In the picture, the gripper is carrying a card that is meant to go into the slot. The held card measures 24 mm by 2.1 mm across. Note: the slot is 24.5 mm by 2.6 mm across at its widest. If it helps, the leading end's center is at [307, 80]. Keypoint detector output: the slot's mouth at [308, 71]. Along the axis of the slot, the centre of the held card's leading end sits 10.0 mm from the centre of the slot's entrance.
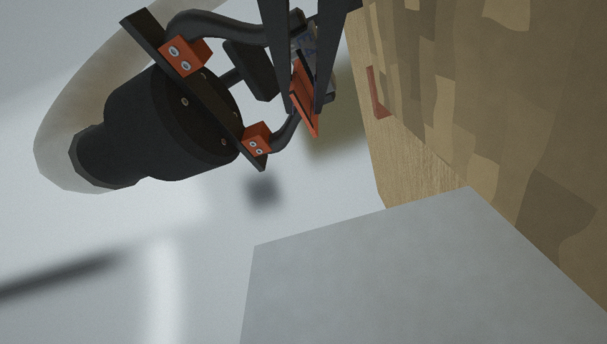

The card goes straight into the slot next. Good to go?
Yes. It's lined up and straight, so push it straight in.
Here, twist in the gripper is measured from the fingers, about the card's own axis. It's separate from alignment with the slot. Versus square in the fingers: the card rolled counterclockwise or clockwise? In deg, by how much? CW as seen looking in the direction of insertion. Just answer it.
counterclockwise, 26 degrees
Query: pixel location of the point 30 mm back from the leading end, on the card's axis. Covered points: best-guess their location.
[304, 115]
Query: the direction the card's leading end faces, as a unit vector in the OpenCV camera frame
[0.05, -0.76, 0.65]
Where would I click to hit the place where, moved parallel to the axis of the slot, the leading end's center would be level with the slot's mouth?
[308, 71]
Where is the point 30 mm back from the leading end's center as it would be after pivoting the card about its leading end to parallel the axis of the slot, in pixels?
[304, 115]
